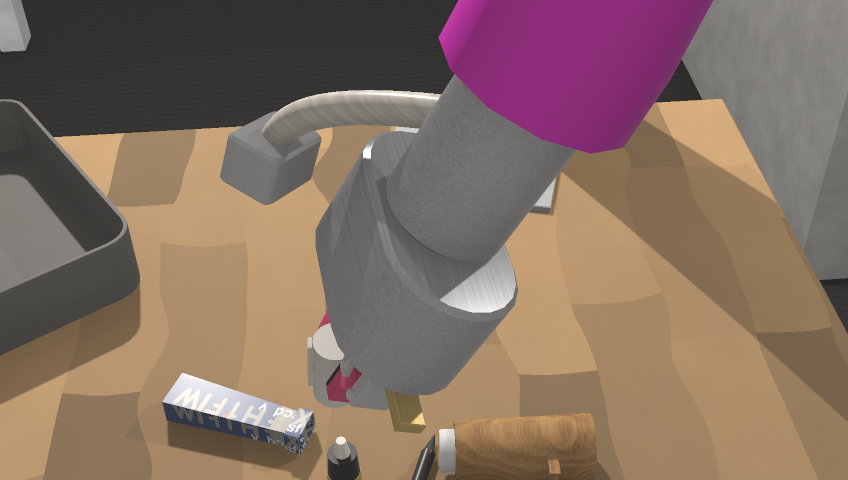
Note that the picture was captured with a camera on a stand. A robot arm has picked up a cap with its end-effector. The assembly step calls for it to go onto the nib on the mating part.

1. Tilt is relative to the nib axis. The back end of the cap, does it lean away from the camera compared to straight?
No

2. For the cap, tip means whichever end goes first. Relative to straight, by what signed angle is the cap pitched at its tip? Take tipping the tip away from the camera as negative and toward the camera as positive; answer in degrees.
-9°

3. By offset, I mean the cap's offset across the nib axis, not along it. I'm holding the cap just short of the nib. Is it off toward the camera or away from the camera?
It's off away from the camera.

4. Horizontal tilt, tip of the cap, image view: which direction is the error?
Left

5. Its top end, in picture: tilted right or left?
right

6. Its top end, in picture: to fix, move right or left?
left
